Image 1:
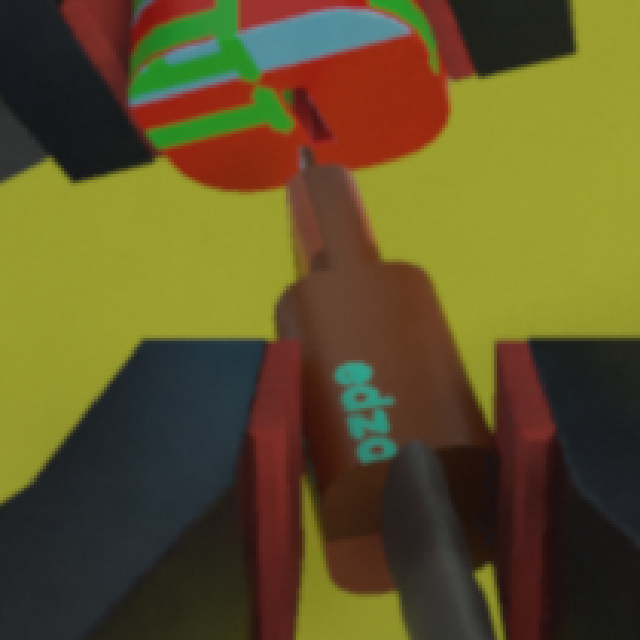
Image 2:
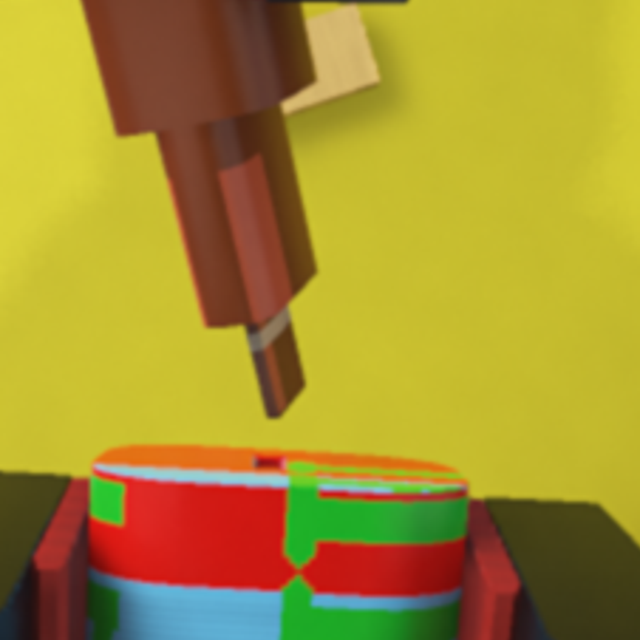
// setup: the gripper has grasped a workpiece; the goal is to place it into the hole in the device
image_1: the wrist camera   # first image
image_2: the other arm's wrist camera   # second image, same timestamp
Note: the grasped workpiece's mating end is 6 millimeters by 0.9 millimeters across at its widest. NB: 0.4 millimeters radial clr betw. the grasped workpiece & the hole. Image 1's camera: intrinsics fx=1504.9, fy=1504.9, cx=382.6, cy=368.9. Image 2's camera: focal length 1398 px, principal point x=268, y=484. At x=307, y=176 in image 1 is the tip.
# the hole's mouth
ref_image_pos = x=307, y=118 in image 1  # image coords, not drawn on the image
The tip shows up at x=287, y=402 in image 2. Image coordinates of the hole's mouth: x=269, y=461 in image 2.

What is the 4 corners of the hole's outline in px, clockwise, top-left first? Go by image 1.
x=280, y=94, x=301, y=88, x=333, y=140, x=312, y=146
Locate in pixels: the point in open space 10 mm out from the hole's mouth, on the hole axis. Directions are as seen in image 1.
x=308, y=223
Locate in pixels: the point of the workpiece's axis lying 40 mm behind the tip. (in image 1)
x=425, y=555
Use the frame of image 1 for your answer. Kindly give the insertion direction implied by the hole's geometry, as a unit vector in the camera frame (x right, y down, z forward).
[-0.04, -0.87, 0.49]
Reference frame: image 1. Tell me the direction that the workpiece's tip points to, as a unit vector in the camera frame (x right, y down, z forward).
[-0.21, -0.65, 0.73]
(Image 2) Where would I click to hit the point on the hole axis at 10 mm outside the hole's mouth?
x=277, y=307
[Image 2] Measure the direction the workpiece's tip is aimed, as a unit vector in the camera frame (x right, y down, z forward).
[0.22, 0.91, 0.36]
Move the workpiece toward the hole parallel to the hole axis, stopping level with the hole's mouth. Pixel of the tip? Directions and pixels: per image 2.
x=284, y=458
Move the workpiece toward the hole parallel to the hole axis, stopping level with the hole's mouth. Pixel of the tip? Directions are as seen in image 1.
x=306, y=138
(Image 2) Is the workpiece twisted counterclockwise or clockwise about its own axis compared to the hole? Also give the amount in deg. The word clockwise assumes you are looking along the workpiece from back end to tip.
clockwise, 19 degrees
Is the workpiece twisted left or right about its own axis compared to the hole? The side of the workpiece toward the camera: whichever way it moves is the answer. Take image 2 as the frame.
left
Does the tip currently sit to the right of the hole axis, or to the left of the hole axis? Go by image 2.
right
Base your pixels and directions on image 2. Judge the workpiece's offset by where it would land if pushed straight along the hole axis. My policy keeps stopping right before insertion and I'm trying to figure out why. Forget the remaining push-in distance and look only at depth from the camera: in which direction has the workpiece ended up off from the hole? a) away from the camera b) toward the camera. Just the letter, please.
a
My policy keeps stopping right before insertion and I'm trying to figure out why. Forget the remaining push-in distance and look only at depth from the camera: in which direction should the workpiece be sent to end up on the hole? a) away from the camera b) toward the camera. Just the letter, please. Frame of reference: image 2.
b
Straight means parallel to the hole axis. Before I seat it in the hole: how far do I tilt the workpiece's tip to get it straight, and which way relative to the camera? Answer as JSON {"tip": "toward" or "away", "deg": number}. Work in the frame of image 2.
{"tip": "toward", "deg": 14}
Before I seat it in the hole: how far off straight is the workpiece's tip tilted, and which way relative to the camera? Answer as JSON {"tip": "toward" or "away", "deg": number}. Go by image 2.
{"tip": "away", "deg": 14}
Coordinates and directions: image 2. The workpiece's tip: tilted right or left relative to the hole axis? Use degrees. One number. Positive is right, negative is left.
16
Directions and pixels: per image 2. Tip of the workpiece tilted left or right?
Right
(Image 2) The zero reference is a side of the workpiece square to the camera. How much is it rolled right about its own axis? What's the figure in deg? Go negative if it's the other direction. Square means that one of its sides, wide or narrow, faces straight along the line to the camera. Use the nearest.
-22
